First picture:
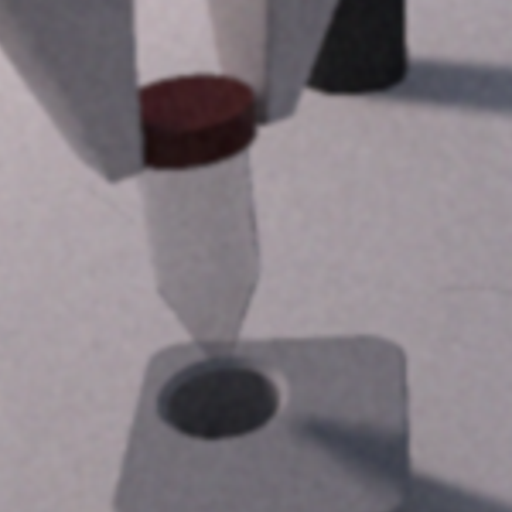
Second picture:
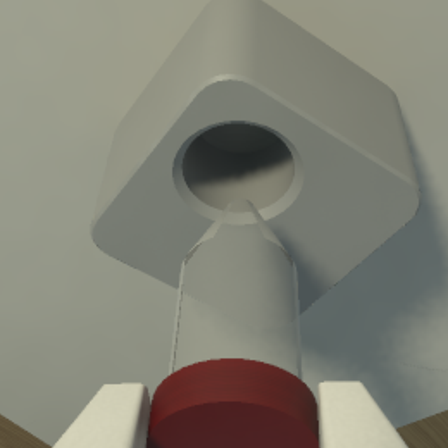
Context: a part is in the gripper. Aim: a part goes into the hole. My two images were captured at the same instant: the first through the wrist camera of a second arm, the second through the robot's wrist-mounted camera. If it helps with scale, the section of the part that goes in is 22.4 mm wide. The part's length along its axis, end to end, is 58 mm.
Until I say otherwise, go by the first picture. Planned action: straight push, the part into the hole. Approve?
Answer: Yes. It's lined up and straight, so guide it straight in.
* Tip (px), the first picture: [219, 352]
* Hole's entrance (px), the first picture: [222, 395]
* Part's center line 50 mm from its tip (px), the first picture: [188, 140]
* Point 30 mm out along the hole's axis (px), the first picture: [203, 280]
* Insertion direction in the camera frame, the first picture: [0.00, 0.83, 0.56]
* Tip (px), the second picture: [241, 208]
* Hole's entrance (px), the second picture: [238, 175]
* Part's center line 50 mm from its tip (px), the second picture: [234, 408]
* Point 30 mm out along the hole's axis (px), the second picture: [233, 271]
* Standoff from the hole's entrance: 11.3 mm
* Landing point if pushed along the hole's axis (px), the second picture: [242, 175]
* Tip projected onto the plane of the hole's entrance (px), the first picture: [226, 394]
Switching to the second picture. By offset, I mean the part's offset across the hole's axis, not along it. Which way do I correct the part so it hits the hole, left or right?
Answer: left
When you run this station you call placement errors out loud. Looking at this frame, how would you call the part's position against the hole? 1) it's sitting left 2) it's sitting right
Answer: 2
